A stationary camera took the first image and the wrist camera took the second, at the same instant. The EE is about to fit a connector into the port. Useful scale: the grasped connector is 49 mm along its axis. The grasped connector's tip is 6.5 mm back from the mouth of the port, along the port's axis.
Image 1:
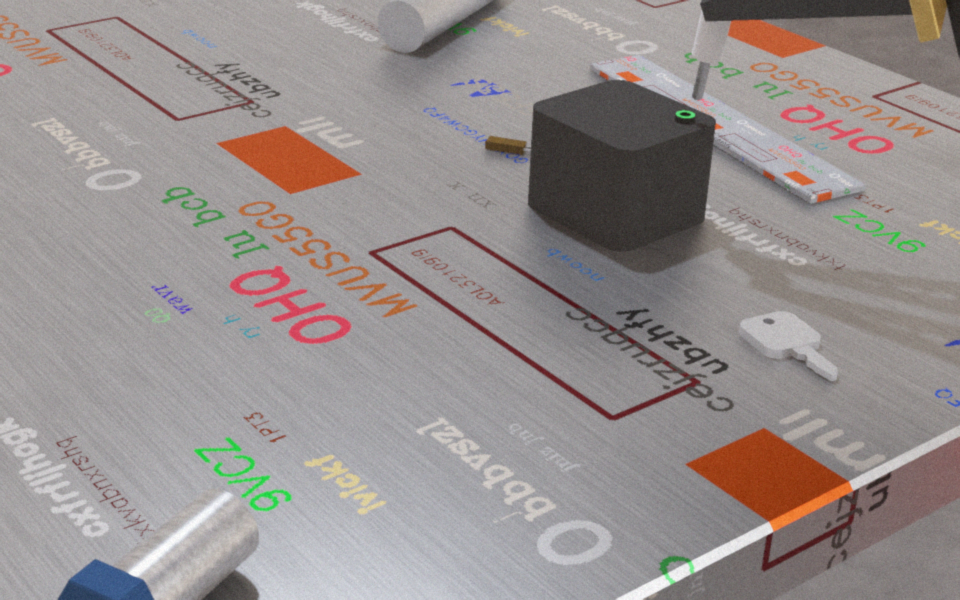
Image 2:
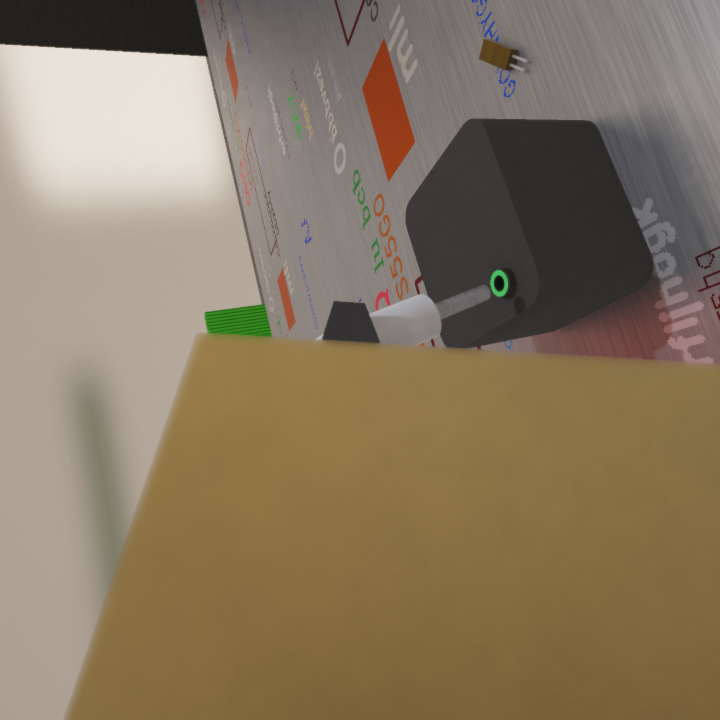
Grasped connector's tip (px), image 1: (696, 98)
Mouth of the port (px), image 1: (685, 114)
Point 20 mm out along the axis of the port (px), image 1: (690, 62)
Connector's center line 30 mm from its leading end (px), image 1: (714, 25)
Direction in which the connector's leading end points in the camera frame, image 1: [-0.11, 0.76, 0.64]
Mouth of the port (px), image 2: (499, 283)
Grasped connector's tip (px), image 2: (486, 291)
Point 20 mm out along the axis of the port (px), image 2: (432, 292)
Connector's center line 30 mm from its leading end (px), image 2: (383, 333)
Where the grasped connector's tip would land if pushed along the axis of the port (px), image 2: (507, 288)
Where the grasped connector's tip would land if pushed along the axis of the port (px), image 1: (695, 115)
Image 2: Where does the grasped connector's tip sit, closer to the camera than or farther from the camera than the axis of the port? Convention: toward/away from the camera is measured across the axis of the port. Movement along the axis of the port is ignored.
Closer
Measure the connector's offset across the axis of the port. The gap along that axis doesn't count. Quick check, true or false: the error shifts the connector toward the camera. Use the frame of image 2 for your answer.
True
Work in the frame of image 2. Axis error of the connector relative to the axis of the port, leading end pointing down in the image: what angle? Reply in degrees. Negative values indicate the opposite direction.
-11.5
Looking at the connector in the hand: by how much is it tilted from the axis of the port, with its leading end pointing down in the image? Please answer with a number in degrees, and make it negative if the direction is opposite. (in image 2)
-11.5
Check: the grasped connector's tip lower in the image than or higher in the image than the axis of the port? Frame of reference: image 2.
Lower
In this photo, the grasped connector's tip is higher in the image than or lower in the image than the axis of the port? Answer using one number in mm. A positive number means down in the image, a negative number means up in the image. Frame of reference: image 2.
1.6
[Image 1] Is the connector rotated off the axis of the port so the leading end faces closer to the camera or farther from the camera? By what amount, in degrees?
Farther, 9.8°
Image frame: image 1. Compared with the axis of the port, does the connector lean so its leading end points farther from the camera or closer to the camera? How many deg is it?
Farther, 9.8°
